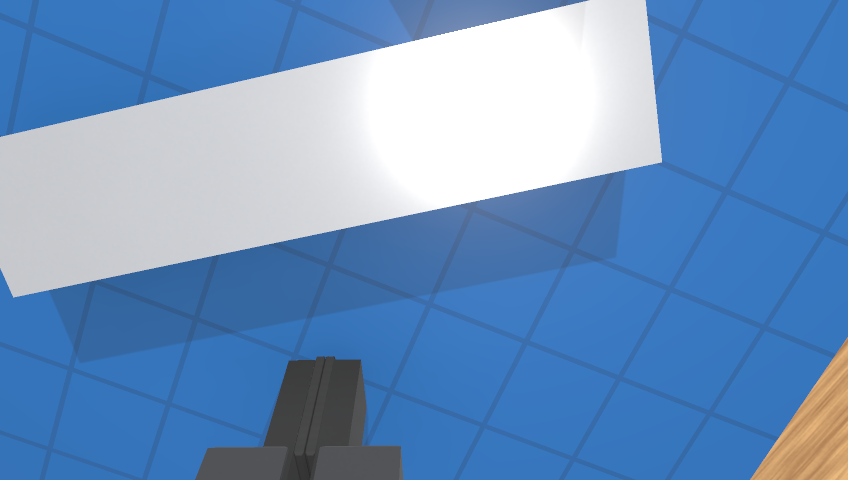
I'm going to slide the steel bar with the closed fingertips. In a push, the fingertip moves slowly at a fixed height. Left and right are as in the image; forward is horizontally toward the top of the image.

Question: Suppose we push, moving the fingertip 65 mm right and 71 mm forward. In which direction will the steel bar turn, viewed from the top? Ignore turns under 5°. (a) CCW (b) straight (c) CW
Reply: a
